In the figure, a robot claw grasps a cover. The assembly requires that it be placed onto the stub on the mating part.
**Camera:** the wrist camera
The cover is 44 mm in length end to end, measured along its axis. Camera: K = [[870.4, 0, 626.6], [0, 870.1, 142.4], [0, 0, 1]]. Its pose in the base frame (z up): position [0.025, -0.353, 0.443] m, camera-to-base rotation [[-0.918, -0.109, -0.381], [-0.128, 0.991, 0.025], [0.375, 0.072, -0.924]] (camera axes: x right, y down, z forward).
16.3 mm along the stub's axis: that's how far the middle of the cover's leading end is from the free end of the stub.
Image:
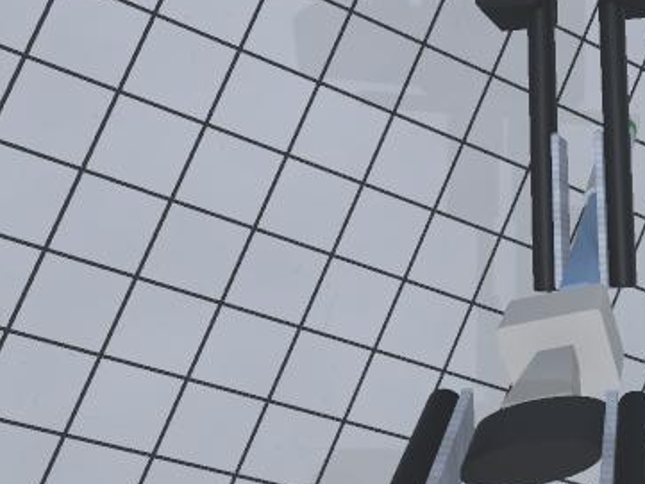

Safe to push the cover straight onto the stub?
Yes. It's lined up and straight, so push it straight on.
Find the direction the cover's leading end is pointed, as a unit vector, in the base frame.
[-0.39, -0.24, -0.89]
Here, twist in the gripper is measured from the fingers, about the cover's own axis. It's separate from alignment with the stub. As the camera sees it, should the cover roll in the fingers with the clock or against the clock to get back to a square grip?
with the clock
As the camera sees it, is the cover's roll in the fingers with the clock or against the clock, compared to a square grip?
against the clock
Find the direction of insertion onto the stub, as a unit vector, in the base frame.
[-0.39, -0.24, -0.89]
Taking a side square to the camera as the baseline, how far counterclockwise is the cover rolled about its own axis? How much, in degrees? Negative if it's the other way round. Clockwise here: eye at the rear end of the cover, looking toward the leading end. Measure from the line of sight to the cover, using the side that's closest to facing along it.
29
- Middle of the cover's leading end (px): (566, 329)
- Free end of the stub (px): (576, 294)
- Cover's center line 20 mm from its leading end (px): (552, 380)
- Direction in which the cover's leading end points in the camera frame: [0.06, -0.26, 0.96]
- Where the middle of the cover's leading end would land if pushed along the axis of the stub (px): (576, 294)
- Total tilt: 0°
